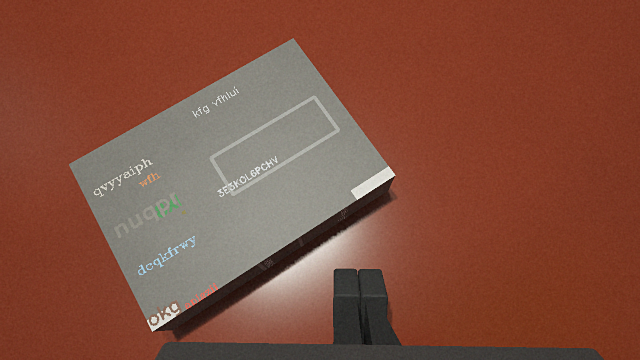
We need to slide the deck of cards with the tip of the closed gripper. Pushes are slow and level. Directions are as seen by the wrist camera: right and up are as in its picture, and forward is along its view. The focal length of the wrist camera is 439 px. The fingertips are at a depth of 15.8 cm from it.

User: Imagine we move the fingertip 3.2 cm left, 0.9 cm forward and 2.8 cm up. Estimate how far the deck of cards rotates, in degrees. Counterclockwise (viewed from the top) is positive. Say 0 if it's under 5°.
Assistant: 0
